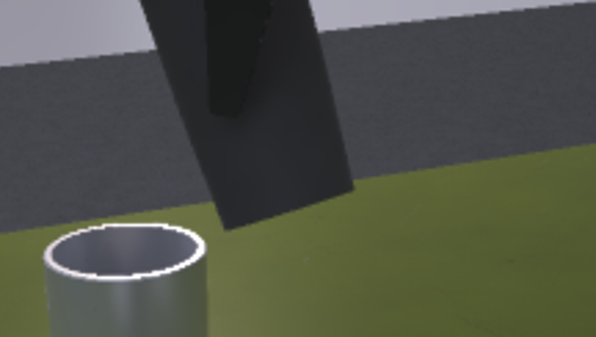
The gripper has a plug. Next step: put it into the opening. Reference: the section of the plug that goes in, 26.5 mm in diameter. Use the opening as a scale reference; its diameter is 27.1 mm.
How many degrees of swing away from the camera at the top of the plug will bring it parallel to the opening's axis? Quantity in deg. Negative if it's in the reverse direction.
-19

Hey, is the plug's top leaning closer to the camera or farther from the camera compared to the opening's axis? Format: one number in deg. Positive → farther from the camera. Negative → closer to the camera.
19

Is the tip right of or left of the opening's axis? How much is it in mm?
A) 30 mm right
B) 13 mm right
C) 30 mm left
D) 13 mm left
A

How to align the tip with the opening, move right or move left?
Left

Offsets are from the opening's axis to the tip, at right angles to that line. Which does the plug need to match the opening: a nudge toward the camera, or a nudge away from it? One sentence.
It needs a nudge away from the camera.

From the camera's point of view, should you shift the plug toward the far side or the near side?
The far side

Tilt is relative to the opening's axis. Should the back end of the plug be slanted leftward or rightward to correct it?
It should be slanted rightward.

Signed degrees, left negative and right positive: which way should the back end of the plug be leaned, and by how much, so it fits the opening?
+16°

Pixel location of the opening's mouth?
[124, 249]

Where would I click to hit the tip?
[289, 211]

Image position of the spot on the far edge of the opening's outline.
[128, 225]

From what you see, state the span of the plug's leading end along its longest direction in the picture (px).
136 px

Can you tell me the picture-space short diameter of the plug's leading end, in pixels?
2 px

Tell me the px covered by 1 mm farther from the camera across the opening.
1.9

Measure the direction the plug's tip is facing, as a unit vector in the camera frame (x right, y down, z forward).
[0.30, 0.95, 0.07]

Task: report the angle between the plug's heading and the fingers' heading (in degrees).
32°

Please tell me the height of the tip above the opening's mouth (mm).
7 mm

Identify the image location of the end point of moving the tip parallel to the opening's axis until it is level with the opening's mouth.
[288, 250]

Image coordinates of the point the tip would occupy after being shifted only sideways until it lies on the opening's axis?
[122, 210]

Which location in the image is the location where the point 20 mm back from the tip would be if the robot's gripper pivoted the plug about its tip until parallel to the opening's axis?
[290, 97]
